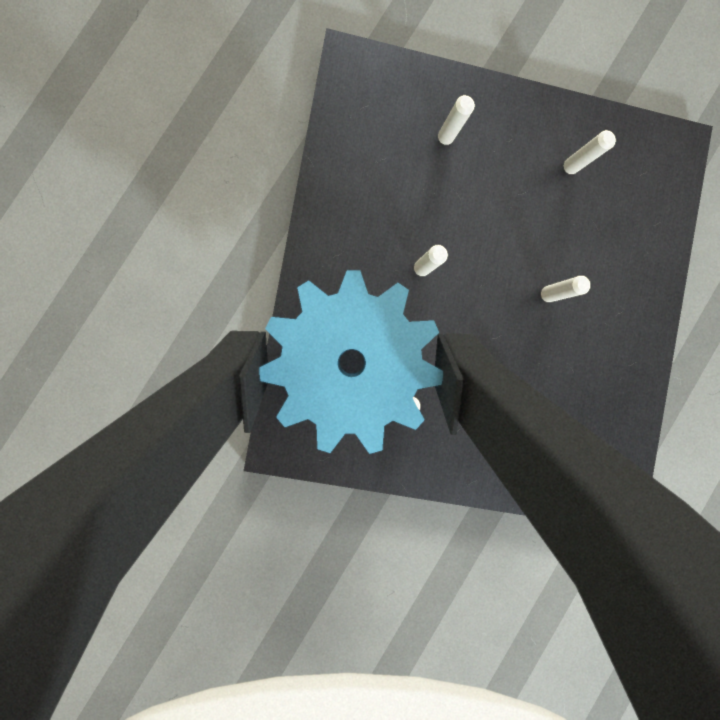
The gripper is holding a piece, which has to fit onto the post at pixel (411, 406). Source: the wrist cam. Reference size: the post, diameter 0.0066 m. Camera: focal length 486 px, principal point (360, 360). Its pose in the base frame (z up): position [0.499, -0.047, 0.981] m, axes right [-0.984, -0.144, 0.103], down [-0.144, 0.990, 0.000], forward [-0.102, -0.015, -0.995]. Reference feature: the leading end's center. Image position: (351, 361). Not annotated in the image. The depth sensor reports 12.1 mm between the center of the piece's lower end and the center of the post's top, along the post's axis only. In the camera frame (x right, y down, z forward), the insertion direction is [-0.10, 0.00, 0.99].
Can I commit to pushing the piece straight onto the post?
Not yet. Swing the piece's rear end 5° right, pivoting on its leading end. Move the piece 21.3 mm right and 15.3 mm down in the image. Then slide it straight on.
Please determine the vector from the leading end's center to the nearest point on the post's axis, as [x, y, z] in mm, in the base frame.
[-23.3, 12.1, 0.0]
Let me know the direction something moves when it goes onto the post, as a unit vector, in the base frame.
[0.00, 0.00, -1.00]
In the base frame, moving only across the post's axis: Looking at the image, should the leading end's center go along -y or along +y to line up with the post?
+y
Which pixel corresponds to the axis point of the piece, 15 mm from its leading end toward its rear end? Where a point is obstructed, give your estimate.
(351, 362)
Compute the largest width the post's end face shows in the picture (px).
12
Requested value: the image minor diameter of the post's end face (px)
12
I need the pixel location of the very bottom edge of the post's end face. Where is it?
(411, 412)
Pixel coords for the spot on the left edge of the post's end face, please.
(405, 406)
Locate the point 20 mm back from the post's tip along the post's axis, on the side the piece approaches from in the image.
(425, 412)
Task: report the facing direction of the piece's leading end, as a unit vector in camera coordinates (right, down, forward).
[-0.01, -0.02, 1.00]
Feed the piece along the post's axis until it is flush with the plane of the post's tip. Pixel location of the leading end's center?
(348, 361)
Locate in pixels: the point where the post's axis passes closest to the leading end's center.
(419, 410)
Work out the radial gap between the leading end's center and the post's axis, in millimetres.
26.2
